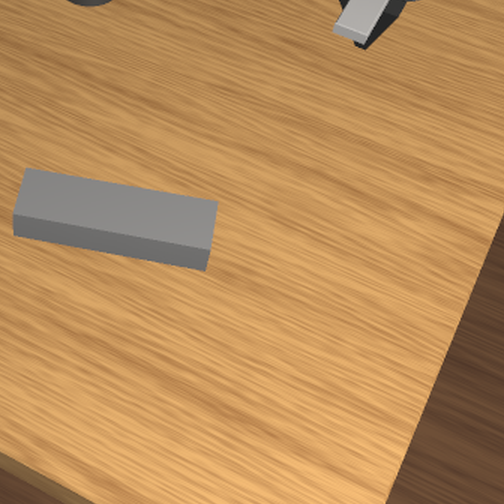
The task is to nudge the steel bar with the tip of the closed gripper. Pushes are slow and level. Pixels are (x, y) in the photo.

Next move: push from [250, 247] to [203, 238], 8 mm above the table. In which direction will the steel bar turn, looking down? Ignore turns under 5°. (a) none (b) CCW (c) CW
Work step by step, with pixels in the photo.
In the photo, it goes mostly left.
The center of mass is at [114, 218].
The push's line passes through the center of mass.
Pushing left, through the center of mass, slides it with almost no turn.
Answer: a
